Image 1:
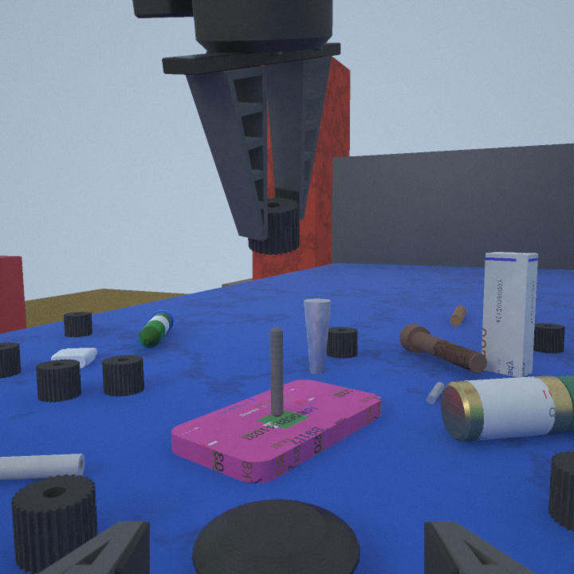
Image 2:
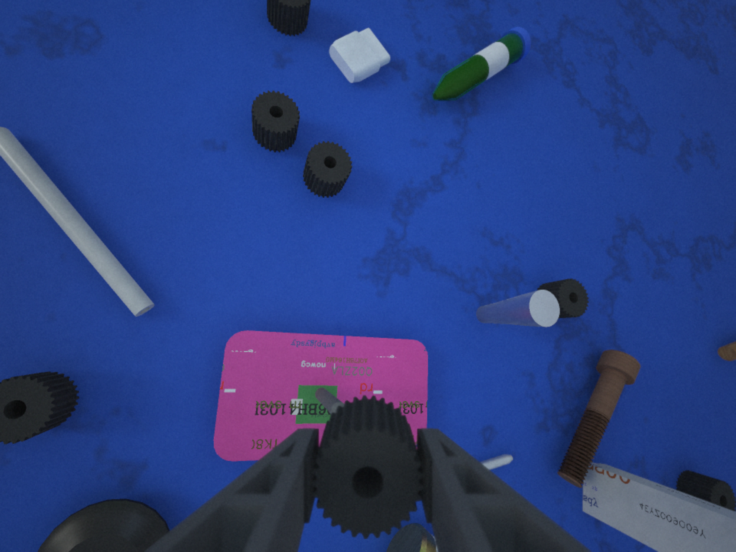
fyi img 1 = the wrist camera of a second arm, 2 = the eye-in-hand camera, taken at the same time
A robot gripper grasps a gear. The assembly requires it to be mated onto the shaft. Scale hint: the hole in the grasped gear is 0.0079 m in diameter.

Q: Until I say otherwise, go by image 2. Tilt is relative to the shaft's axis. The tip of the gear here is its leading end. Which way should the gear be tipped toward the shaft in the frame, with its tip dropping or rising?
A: dropping

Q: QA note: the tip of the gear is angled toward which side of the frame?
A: Right

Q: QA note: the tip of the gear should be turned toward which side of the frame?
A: Left

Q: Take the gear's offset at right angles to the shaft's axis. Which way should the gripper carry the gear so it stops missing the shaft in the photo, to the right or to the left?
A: It should carry it to the right.

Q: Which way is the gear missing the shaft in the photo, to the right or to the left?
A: It's missing it to the left.

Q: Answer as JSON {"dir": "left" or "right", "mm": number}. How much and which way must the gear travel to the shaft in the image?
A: {"dir": "right", "mm": 1.2}
